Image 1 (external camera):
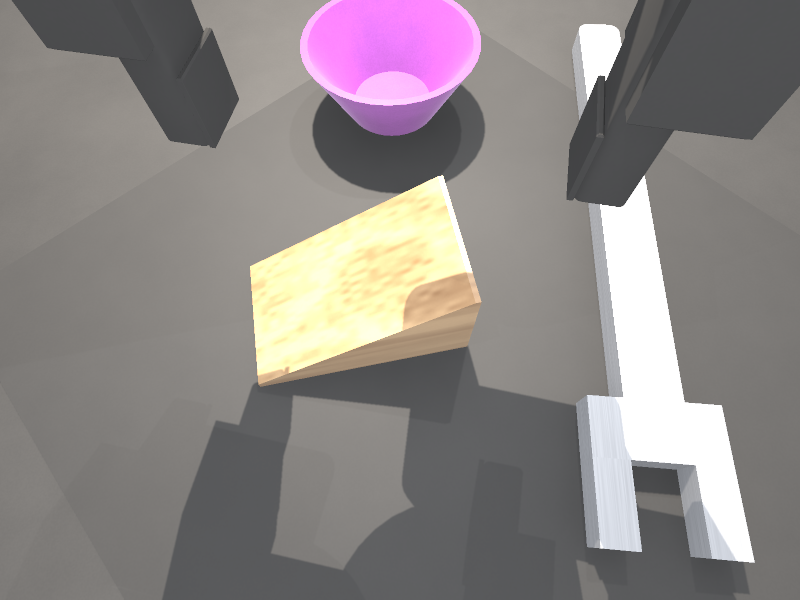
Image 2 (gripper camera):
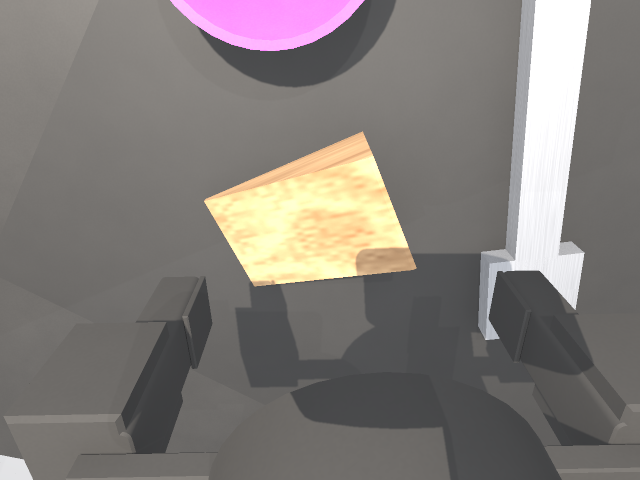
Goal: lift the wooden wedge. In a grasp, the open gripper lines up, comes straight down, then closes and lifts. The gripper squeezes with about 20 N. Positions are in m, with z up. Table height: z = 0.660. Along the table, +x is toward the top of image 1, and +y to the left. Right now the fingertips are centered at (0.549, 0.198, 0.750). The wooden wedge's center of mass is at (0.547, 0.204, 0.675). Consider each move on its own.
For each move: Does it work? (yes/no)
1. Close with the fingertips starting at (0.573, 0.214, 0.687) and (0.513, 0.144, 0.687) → no
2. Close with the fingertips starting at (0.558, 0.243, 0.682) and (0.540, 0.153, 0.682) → no
